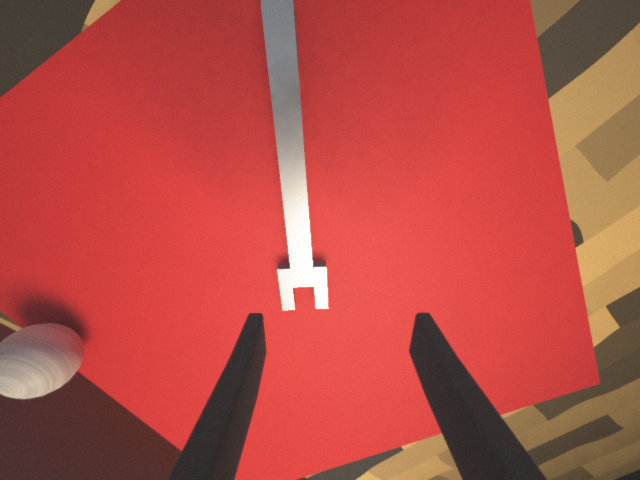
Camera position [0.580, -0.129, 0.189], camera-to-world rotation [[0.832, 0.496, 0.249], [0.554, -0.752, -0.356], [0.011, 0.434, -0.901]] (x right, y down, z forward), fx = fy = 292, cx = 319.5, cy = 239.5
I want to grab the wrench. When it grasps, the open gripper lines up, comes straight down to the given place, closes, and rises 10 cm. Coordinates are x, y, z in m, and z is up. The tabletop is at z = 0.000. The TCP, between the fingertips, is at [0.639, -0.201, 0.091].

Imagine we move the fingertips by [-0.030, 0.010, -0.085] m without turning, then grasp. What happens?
It's held firmly, and lifts cleanly.

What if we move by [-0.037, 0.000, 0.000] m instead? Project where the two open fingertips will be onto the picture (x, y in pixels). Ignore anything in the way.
[184, 296] and [343, 296]

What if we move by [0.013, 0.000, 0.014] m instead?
[287, 373] and [446, 372]
